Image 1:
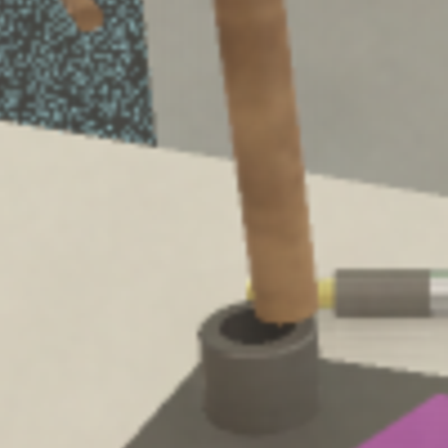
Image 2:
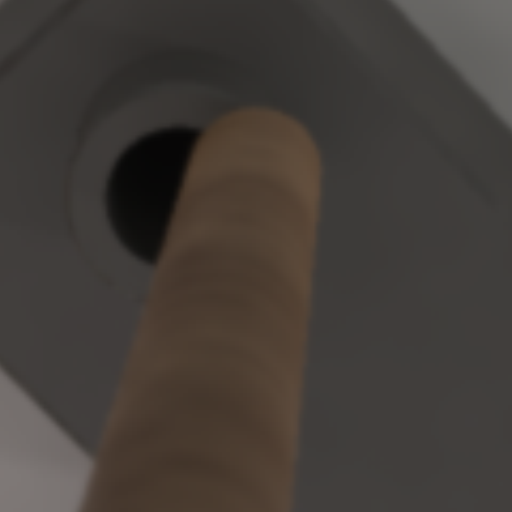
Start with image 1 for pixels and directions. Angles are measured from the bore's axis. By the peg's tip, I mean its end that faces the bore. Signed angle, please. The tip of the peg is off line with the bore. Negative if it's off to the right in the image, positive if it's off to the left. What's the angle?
-3°
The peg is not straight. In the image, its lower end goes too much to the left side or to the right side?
right
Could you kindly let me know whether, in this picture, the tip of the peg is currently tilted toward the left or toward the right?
The tip is tilted toward the right.
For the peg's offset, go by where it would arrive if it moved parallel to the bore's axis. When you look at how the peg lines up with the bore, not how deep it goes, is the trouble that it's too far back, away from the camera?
Yes
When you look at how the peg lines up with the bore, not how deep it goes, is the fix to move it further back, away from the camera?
No
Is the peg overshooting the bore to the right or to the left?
right
